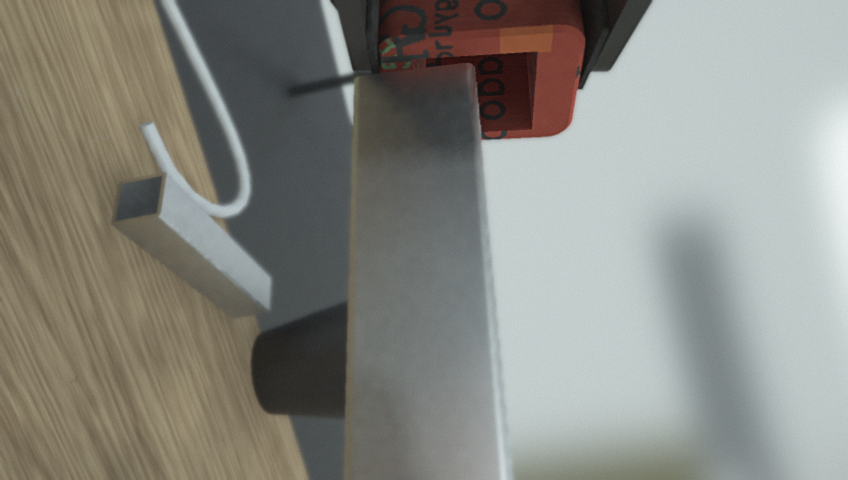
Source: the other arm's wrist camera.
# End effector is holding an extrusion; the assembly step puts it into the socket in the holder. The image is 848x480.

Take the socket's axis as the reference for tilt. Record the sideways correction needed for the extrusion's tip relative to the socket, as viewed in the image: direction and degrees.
Right, 3°
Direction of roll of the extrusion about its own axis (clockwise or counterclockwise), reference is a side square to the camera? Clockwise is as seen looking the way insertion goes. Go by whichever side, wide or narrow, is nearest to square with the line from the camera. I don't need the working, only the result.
Counterclockwise
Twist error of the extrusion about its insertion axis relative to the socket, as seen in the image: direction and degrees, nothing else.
counterclockwise 2°
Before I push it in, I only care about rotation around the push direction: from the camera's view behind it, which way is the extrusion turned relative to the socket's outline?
Counterclockwise
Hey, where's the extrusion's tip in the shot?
(421, 108)
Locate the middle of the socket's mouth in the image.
(476, 96)
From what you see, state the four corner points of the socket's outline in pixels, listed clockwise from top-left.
(411, 59), (537, 51), (532, 129), (424, 134)
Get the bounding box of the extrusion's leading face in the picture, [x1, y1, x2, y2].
[351, 61, 481, 148]
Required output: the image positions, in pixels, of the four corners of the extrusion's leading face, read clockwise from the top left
(351, 76), (474, 61), (481, 136), (376, 148)
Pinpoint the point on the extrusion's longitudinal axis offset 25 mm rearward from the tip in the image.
(426, 235)
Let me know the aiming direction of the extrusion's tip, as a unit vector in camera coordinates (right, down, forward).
[-0.03, -0.89, 0.46]
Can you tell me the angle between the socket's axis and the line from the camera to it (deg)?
50
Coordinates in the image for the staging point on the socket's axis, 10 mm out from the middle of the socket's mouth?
(477, 143)
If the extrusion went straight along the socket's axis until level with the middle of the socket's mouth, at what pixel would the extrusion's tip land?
(421, 99)
